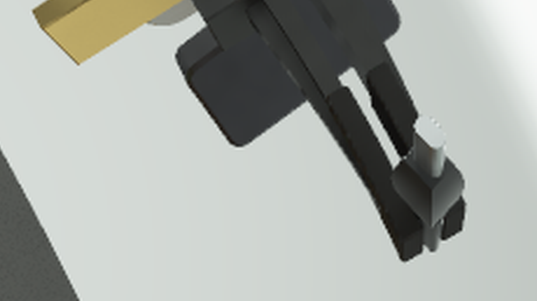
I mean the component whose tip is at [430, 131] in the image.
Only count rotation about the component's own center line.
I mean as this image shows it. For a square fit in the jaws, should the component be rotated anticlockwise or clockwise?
Clockwise

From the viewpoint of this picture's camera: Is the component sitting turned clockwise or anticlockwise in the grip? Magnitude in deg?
Anticlockwise, 17 degrees
